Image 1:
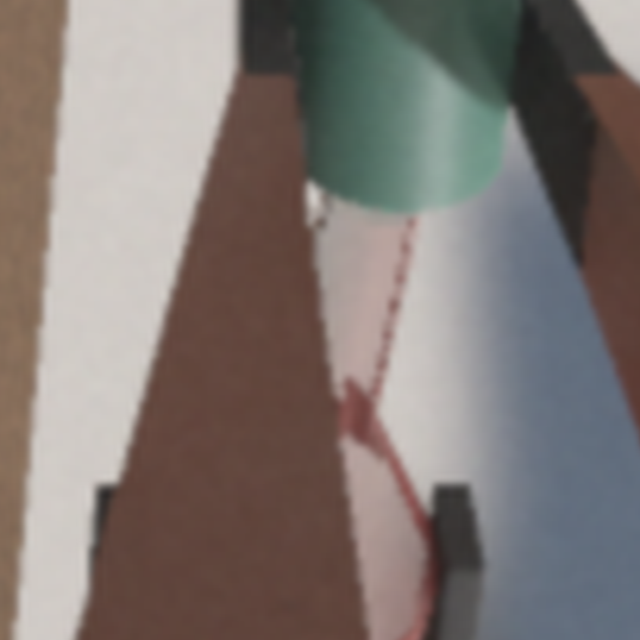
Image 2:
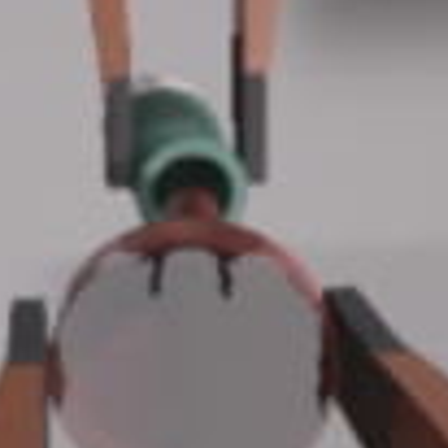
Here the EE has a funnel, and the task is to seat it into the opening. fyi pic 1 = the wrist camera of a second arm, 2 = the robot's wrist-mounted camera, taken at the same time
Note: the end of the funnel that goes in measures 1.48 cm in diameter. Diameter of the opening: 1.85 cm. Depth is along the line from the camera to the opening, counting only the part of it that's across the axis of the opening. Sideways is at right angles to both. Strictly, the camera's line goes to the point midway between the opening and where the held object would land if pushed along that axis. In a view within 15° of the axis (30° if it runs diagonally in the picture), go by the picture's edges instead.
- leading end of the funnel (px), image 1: [374, 191]
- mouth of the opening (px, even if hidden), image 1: [392, 147]
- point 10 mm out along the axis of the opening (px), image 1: [387, 216]
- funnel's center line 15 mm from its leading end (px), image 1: [351, 284]
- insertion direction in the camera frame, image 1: [0.00, -0.87, -0.48]
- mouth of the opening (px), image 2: [192, 194]
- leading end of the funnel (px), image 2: [190, 215]
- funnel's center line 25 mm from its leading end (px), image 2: [190, 258]
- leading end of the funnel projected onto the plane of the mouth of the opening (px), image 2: [185, 205]
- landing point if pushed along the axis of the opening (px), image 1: [378, 134]
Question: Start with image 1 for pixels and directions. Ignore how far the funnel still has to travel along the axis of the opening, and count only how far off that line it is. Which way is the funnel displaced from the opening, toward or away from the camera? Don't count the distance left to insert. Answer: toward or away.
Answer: away
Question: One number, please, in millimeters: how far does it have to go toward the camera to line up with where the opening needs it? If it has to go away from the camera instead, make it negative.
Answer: +2.3 mm
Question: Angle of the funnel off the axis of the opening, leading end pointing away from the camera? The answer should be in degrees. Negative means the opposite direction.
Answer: -2
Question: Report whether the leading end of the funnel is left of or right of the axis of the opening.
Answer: left
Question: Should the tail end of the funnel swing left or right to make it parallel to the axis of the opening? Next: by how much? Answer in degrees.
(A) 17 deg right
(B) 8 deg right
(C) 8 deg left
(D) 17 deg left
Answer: B
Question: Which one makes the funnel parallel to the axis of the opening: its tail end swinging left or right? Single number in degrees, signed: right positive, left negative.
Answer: +8
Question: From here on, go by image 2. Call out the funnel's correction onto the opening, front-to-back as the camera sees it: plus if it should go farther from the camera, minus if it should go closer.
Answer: -1.6 mm
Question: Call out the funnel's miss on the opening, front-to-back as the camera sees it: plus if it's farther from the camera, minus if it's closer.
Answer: +1.6 mm
